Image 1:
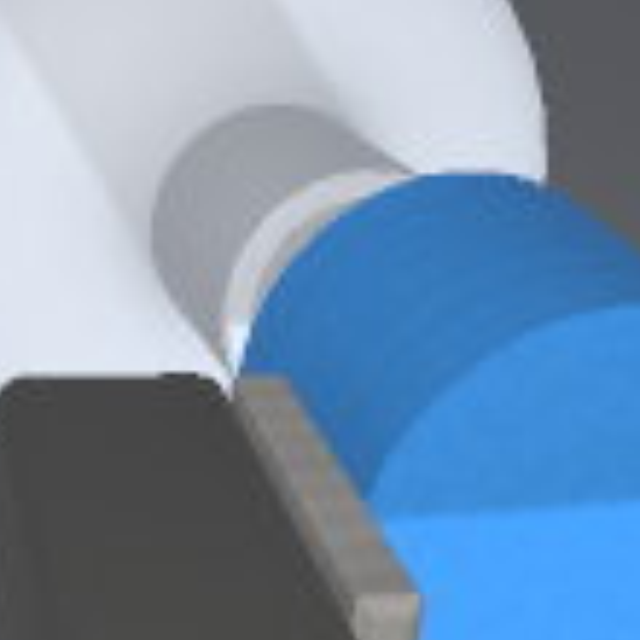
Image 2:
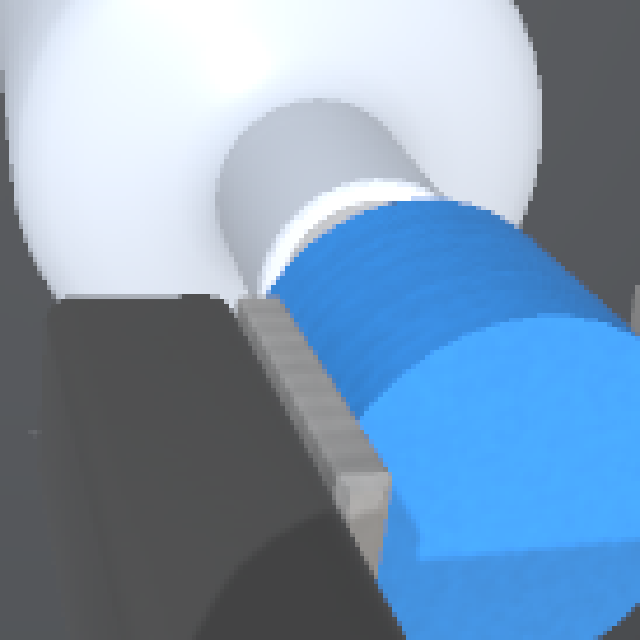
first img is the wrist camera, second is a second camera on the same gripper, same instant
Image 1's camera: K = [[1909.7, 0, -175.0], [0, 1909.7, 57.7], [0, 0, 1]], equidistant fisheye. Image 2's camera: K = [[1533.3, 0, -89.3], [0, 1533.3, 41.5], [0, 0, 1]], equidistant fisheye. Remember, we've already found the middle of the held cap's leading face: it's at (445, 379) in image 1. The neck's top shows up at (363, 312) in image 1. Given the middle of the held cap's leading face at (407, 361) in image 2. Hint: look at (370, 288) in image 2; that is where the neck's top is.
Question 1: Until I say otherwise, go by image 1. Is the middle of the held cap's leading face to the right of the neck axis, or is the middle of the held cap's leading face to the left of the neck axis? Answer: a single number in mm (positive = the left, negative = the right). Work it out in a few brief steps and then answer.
Leading end at (445, 379), neck at (363, 312)
Gap along the axis ≈ 10.2 mm
Pushed straight on, it lands at (372, 312)
Its miss has a component of 8.7 px to the right
Scale that way ≈ 19.12 px/mm
Offset = 8.7 / 19.12 = 0.5 mm
Answer: -0.5
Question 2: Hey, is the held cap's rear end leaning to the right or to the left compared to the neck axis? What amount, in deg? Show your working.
Leading end at (445, 379)
10 mm back along its center line: (524, 472)
If it were straight, that would be at (531, 460)
The difference has a component of 5.3 px to the left
At about 22.9 px/mm, that's 5.3 / 22.9 = 0.2 mm
Its rear end leans asin(0.2 / 10) = 1° that way, so its leading end points to the right
Answer: left, 1 degree
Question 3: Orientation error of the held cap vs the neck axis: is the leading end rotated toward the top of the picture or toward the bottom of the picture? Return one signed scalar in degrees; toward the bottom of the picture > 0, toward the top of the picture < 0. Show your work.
Leading end at (445, 379)
10 mm back along its center line: (524, 472)
If it were straight, that would be at (531, 460)
The difference has a component of 11.9 px toward the bottom of the picture
At about 23.68 px/mm, that's 11.9 / 23.68 = 0.5 mm
Its rear end leans asin(0.5 / 10) = 3° that way, so its leading end points toward the top of the picture
Answer: -3
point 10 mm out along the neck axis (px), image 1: (433, 378)
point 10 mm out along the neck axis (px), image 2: (413, 359)
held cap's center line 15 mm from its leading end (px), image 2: (497, 486)
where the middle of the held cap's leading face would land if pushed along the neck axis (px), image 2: (363, 288)
